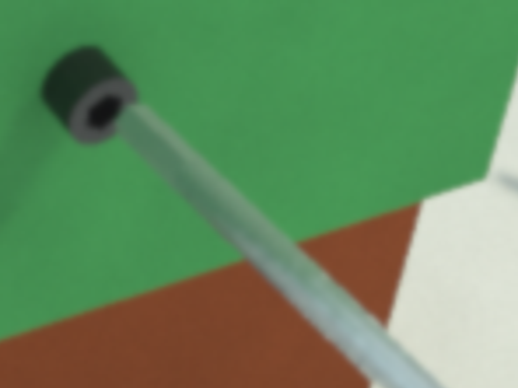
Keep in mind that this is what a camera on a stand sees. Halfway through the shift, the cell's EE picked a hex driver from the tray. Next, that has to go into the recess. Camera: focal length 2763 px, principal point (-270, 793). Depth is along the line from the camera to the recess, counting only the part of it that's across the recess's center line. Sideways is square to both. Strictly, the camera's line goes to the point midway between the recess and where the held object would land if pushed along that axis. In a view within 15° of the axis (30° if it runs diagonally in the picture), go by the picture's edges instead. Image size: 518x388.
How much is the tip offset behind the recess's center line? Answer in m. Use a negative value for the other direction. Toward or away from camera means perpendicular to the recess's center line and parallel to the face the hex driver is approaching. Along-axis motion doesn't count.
-0.0020
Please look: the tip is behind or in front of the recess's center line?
In front
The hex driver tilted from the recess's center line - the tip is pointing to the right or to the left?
Left
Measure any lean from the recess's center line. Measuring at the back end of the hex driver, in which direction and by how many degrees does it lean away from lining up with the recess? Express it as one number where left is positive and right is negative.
-4°
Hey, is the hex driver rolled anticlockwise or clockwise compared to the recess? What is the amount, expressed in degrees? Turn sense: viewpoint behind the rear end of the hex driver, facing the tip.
Unclear from this view: probably between 2° anticlockwise and 35° anticlockwise. I'd look again from closer, or from another side.
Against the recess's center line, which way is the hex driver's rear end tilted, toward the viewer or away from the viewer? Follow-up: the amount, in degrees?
Toward, 5°
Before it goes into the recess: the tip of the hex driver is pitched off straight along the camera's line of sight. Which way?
Away from the lens
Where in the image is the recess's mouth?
(104, 112)
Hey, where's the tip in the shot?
(130, 119)
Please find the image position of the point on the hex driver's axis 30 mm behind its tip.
(324, 303)
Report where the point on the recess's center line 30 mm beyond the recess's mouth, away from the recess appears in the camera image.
(288, 324)
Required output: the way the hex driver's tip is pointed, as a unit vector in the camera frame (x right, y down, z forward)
[-0.43, -0.65, 0.63]
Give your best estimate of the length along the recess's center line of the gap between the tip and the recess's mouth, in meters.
0.0042 m
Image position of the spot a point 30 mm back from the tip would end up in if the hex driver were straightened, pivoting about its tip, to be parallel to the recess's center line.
(319, 335)
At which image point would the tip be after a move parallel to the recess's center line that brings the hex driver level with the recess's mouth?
(106, 91)
